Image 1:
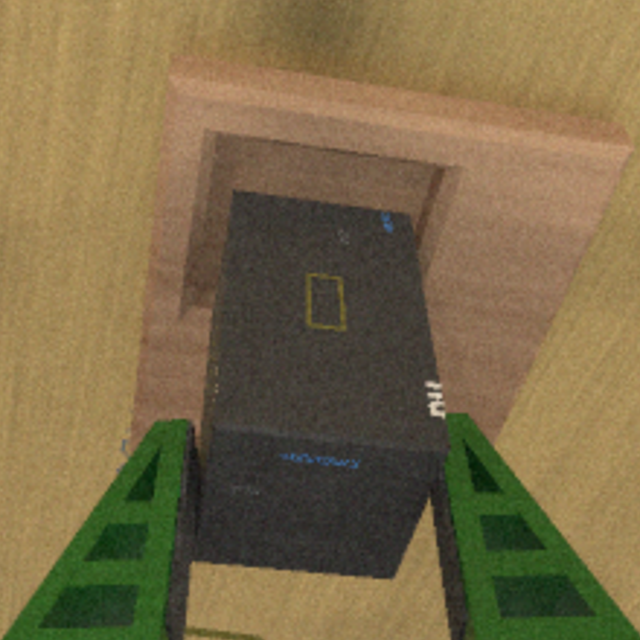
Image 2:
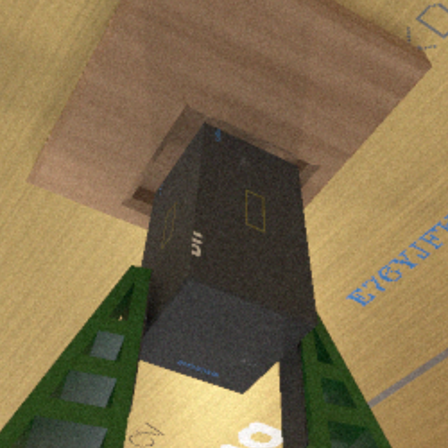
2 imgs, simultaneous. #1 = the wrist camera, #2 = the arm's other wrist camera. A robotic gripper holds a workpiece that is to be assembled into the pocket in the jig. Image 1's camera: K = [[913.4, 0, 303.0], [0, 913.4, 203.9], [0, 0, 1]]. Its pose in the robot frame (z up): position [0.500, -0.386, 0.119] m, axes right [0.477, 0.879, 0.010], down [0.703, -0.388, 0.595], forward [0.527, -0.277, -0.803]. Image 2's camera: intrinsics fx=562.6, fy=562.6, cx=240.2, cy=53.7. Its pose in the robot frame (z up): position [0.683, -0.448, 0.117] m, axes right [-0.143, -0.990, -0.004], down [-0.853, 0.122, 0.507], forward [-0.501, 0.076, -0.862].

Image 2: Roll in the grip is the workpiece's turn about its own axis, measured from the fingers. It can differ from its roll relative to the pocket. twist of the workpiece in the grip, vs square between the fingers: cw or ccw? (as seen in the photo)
cw
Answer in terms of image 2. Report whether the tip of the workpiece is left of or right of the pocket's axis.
right
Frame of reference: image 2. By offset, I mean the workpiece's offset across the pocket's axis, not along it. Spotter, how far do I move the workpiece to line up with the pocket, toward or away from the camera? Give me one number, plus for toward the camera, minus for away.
-2.9 mm
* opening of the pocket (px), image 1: (311, 249)
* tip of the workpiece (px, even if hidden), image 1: (306, 267)
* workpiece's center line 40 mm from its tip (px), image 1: (311, 478)
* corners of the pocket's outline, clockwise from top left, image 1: (216, 142), (447, 176), (392, 340), (190, 315)
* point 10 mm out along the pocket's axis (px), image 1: (313, 292)
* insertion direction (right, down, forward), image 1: [-0.01, -0.60, 0.80]
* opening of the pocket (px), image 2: (217, 186)
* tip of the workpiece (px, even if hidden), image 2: (225, 178)
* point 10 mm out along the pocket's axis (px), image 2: (216, 214)
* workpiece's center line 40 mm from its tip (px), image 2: (219, 319)
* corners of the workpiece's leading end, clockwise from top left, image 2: (205, 123), (295, 165), (242, 227), (157, 191)
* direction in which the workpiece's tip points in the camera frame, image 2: [0.00, -0.50, 0.86]
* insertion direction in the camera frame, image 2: [0.00, -0.51, 0.86]
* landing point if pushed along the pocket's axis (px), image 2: (225, 177)
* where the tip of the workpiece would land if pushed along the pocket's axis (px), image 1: (306, 266)
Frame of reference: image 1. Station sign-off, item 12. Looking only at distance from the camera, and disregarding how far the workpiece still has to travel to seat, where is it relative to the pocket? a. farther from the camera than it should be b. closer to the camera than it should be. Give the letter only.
a
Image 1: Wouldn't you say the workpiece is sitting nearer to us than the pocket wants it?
No
